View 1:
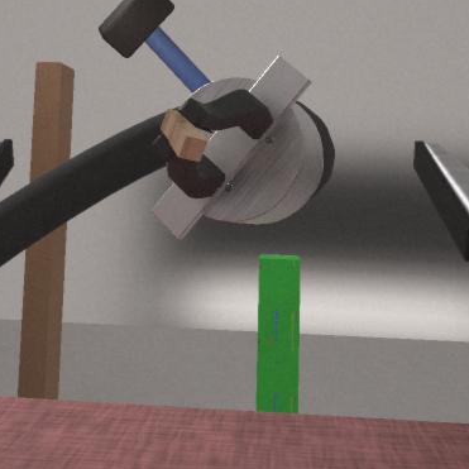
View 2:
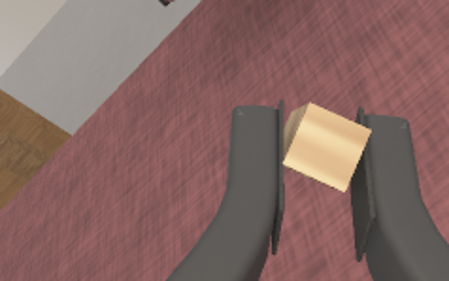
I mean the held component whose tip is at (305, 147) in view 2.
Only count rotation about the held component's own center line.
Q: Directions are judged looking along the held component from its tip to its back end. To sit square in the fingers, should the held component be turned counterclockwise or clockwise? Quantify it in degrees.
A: clockwise, 20 deg

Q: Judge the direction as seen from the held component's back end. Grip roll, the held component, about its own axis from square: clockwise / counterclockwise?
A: clockwise

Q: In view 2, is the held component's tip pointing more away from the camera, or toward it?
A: away
